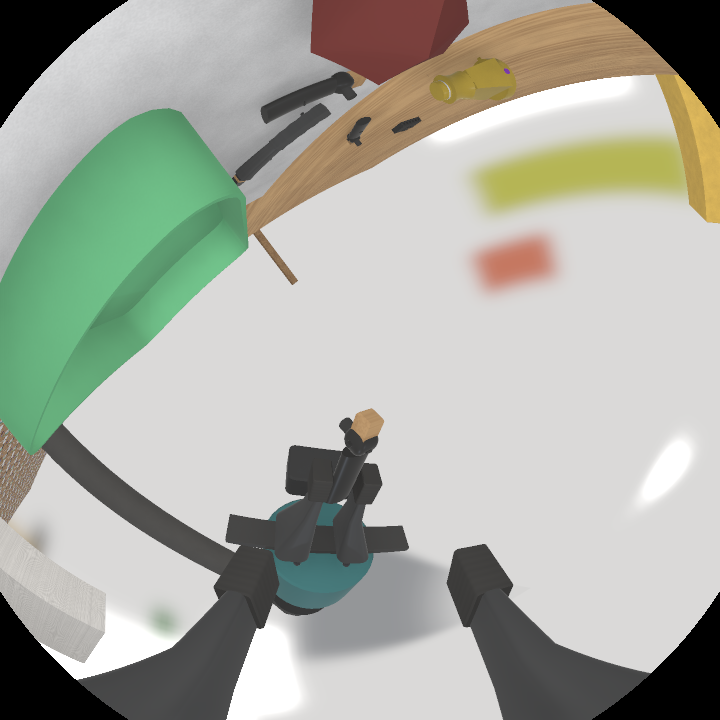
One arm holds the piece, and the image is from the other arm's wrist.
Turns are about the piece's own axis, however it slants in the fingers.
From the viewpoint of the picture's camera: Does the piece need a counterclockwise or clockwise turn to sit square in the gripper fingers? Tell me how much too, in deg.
Clockwise, 32 degrees
